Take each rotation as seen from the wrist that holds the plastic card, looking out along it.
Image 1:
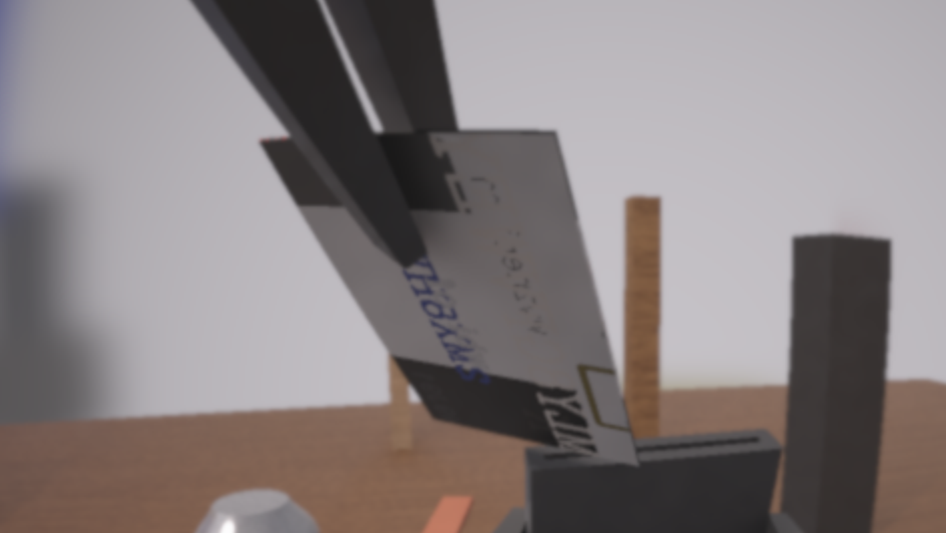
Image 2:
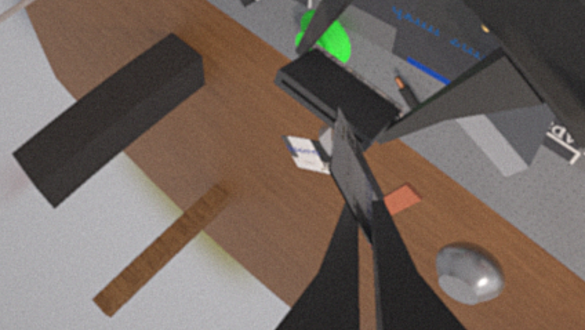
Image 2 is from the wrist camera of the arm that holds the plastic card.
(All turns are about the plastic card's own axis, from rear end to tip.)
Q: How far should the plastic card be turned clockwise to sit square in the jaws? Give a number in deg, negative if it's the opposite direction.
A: 26
